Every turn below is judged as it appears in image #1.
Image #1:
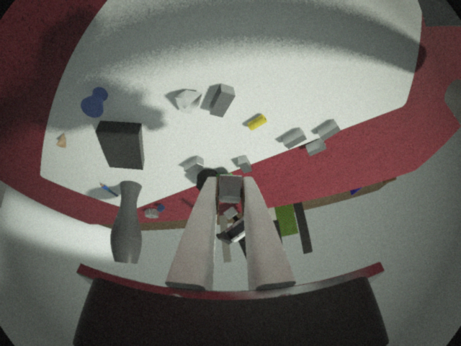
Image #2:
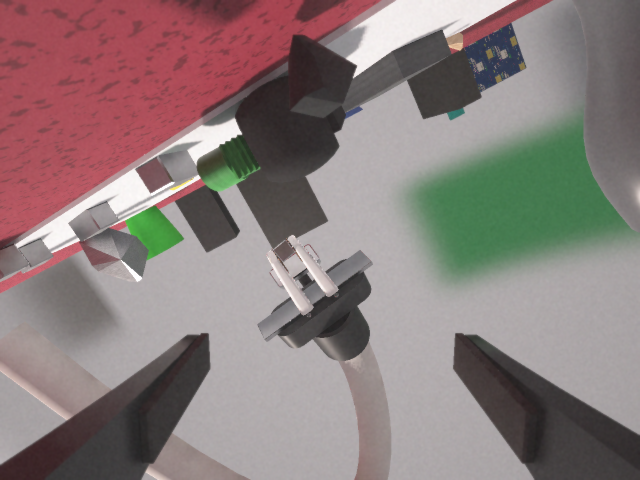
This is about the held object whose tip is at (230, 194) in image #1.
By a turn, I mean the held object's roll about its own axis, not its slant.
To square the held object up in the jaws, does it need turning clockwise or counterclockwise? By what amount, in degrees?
counterclockwise, 4 degrees
